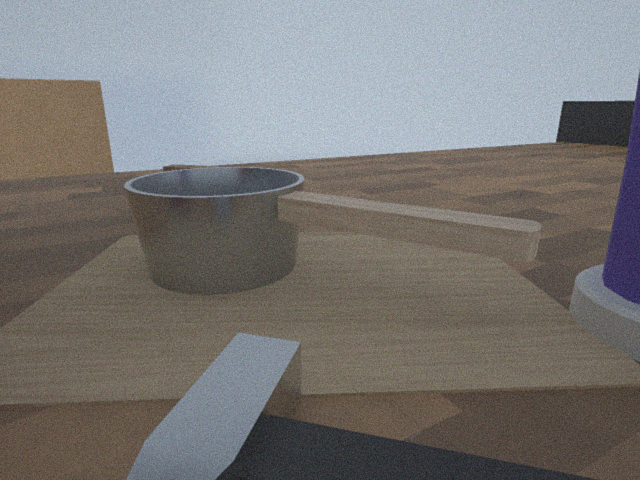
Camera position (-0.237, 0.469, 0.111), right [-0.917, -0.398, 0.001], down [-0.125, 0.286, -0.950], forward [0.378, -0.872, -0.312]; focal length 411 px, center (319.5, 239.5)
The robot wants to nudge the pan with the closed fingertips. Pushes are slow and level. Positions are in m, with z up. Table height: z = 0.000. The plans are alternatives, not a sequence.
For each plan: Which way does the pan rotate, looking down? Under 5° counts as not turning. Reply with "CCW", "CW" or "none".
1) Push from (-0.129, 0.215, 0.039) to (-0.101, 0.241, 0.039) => CW
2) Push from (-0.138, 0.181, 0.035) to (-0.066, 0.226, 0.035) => CCW
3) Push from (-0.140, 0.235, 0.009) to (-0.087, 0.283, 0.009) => CW
